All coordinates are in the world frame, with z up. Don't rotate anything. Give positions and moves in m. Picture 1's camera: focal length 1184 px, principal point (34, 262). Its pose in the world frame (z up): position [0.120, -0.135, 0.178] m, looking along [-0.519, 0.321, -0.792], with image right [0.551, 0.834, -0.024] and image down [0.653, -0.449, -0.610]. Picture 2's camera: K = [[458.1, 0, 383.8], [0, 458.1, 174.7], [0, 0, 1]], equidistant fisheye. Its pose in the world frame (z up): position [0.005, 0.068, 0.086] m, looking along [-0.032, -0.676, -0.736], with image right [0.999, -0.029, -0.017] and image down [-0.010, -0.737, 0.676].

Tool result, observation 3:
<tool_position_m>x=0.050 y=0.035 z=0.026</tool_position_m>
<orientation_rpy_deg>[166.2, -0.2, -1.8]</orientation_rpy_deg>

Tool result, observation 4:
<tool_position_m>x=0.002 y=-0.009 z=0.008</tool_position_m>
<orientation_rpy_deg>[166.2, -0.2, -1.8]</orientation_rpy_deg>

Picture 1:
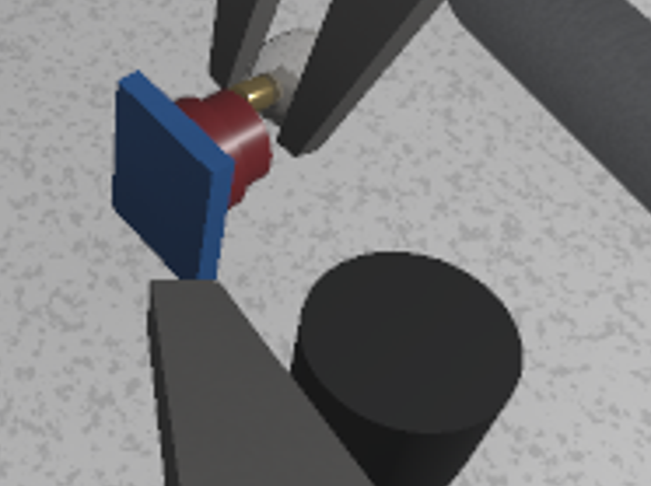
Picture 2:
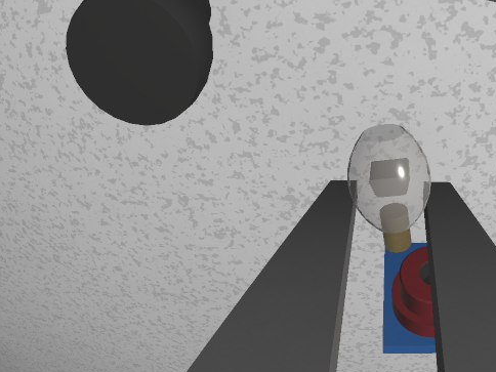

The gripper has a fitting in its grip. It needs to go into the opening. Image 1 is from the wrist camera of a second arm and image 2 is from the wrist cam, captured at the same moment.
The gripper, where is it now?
x=0.002 y=-0.009 z=0.008
